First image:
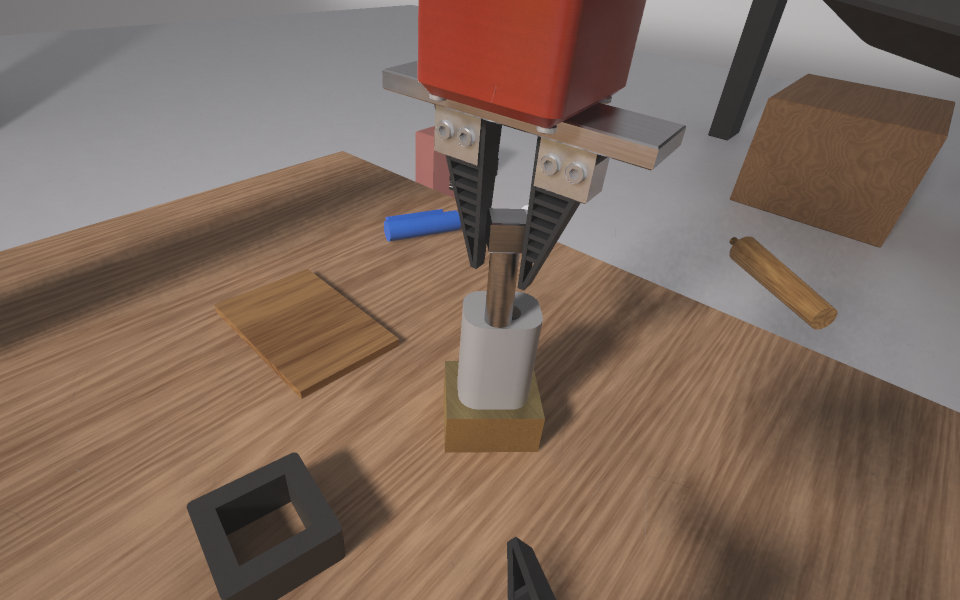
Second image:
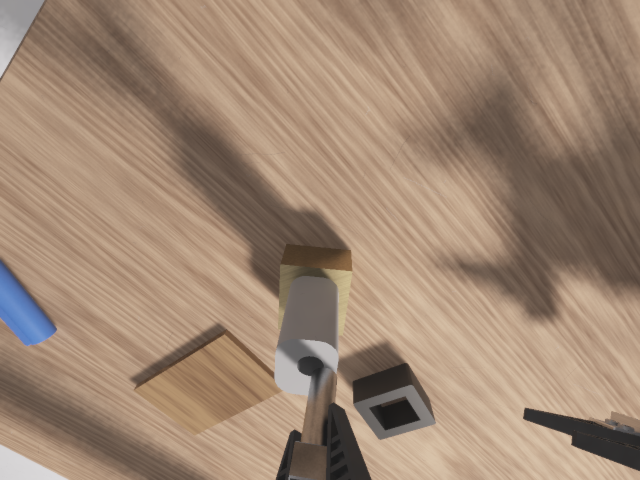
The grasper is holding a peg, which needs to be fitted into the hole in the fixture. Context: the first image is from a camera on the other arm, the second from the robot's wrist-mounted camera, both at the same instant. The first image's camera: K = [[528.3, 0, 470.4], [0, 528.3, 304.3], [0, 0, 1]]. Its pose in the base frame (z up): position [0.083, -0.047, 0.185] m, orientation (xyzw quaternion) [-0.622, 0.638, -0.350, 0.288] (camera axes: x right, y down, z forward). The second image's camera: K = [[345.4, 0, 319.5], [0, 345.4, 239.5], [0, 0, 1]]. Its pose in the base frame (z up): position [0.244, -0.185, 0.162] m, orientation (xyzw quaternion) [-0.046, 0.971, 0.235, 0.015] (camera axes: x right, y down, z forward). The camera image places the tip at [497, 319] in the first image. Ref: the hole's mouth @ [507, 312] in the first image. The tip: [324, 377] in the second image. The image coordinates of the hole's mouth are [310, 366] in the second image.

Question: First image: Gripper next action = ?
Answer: Tilt the peg's tail end 3 deg towards the camera, pivoting on its tip. Move the peg 3 mm right and 7 mm away from the camera. Then push it straight in.
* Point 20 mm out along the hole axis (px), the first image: [513, 268]
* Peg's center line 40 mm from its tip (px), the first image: [508, 221]
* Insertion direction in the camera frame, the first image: [-0.07, 0.81, 0.59]
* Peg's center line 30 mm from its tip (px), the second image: [315, 452]
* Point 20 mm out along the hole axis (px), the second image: [305, 412]
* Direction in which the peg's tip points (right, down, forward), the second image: [0.11, -0.45, 0.88]
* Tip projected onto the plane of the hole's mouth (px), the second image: [324, 375]
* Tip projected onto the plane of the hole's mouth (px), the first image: [497, 321]
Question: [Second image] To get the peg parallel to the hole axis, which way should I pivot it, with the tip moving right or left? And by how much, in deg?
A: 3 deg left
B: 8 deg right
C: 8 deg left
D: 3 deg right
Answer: A
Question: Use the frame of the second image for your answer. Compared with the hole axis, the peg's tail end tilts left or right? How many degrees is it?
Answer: Left, 3 deg
